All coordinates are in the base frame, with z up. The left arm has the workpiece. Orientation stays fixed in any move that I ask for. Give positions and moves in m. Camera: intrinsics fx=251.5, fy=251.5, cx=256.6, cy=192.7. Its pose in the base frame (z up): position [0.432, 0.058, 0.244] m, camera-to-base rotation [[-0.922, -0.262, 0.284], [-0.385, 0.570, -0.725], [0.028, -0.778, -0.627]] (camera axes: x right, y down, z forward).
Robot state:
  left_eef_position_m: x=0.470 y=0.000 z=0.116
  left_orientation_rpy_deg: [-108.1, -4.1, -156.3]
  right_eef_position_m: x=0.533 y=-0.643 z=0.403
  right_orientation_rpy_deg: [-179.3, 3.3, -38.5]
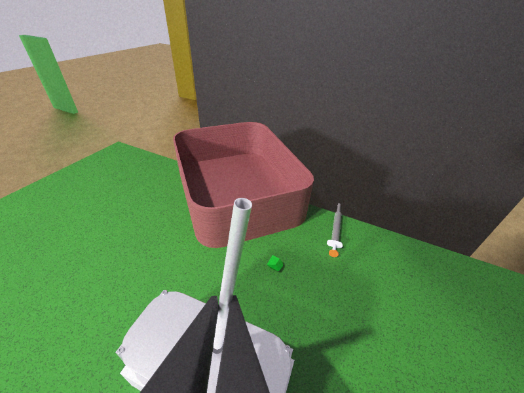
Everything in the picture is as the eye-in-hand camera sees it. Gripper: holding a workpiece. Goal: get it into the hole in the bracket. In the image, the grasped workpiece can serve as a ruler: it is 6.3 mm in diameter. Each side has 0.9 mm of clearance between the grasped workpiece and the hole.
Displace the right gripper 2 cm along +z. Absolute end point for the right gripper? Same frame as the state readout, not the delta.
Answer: x=0.533 y=-0.643 z=0.423
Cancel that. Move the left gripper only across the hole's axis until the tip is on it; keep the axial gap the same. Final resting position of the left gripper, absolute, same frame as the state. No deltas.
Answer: x=0.471 y=-0.001 z=0.116
